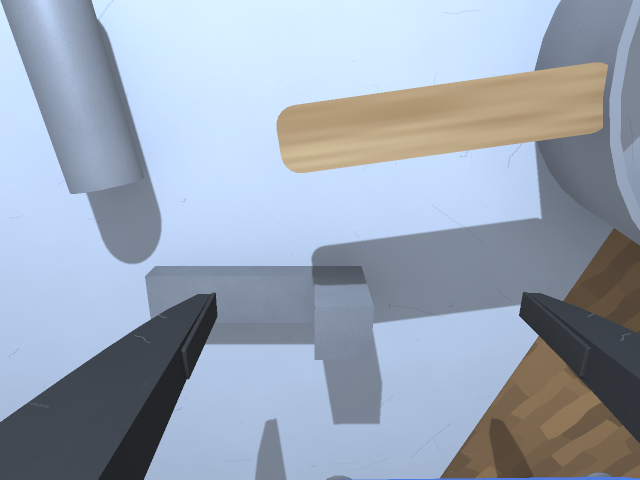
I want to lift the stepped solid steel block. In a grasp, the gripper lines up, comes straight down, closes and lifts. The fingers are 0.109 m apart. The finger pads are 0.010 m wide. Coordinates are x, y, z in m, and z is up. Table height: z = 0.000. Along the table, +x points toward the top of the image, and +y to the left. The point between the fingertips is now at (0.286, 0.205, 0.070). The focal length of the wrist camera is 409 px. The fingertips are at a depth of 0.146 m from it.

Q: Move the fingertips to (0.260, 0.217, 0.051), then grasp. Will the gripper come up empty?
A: Yes
